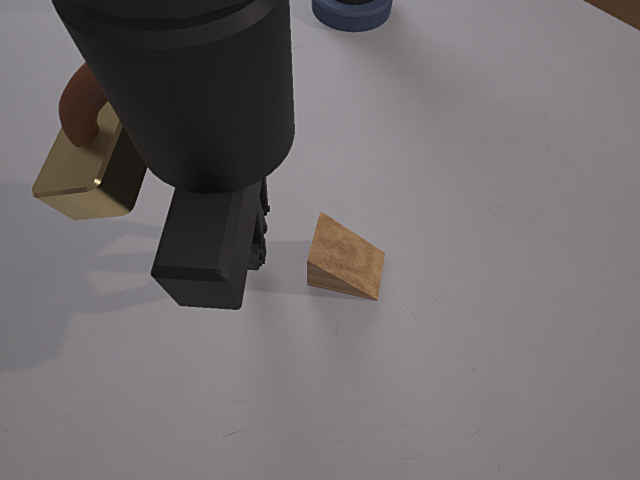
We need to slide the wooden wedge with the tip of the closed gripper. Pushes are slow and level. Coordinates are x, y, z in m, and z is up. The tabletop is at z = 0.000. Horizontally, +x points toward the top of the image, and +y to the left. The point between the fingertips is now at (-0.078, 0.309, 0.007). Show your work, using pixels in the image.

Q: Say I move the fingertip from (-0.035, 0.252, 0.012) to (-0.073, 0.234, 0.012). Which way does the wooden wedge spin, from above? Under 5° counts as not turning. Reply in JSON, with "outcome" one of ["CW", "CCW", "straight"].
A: Center of mass: (338, 259)
Path: (332, 204) to (357, 249)
Looking along the push, its line passes 0.017 m left of the center of mass.
Pushing on the left turns it clockwise.
Answer: {"outcome": "CW"}
